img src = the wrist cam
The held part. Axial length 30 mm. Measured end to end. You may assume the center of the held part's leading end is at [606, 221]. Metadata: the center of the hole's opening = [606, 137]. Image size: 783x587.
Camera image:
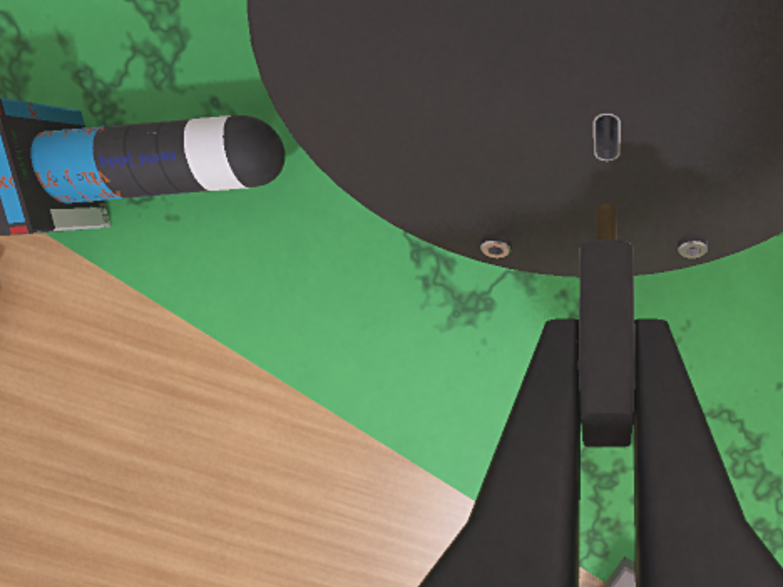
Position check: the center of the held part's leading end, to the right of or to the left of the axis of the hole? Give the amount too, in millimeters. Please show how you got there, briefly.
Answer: Leading end at [606, 221], hole at [606, 137]
Gap along the axis ≈ 14.2 mm
Pushed straight in, it lands at [606, 136]
Its miss has a component of 0.6 px left
Scale that way ≈ 7.13 px/mm
Offset = 0.6 / 7.13 = 0.1 mm
Final answer: left, 0.1 mm
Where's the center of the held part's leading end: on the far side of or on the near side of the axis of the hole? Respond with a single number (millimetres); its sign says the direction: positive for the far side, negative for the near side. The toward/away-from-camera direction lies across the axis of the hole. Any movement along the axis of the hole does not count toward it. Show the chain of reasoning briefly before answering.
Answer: Leading end at [606, 221], hole at [606, 137]
Gap along the axis ≈ 14.2 mm
Pushed straight in, it lands at [606, 136]
Its miss has a component of 1.3 px to the near side
Scale that way ≈ 4.98 px/mm
Offset = 1.3 / 4.98 = 0.3 mm
Final answer: -0.3
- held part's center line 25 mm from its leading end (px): [606, 395]
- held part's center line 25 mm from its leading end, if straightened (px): [606, 395]
